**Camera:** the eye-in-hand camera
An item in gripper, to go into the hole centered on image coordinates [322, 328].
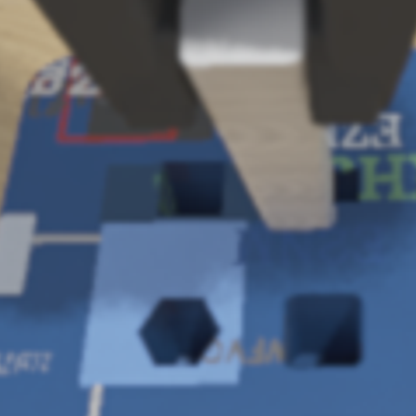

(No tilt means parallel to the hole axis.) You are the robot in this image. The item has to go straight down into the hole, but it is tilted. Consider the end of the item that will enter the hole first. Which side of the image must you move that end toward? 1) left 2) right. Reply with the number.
1
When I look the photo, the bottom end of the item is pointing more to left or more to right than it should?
right
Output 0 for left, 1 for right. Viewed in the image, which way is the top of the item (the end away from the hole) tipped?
0
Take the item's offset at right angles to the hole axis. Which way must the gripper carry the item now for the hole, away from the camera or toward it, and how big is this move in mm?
Toward the camera, 21.6 mm.
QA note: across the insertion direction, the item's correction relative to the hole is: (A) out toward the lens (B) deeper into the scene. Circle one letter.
A
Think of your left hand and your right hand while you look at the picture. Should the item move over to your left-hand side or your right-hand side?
It should move over to the right-hand side.
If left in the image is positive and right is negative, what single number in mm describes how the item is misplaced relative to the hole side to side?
+2.0 mm
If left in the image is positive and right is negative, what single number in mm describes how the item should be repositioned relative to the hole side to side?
-2.0 mm
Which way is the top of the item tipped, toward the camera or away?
toward
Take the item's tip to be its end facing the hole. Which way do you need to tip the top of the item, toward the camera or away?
away
